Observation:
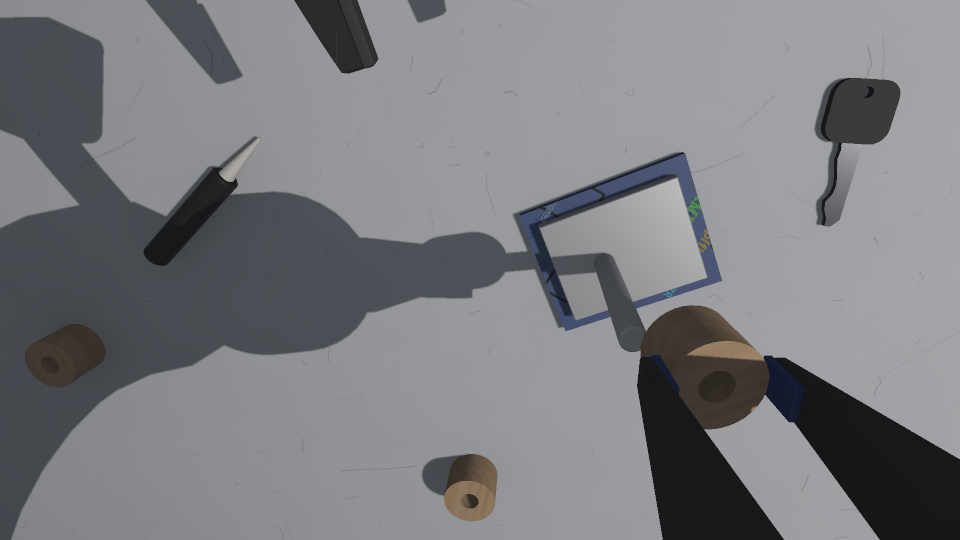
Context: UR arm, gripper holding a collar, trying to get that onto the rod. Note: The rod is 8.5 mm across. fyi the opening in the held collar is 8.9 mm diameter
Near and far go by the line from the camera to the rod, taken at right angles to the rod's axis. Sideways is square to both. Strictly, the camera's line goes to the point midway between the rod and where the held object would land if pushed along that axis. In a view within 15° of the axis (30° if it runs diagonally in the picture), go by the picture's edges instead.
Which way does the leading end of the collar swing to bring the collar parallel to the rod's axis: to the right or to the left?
right

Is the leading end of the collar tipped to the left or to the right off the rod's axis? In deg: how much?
6 deg left

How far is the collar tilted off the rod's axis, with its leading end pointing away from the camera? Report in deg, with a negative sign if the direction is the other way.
-5

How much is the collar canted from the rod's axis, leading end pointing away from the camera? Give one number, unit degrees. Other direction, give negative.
-5
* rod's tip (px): (633, 340)
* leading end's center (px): (685, 346)
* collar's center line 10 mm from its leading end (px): (700, 366)
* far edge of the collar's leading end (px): (700, 380)
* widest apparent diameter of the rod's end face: 24 px
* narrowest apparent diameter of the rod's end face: 20 px
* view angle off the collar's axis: 37 deg
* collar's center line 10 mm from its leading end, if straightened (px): (695, 365)
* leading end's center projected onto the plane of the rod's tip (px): (677, 331)
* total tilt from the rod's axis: 7 deg
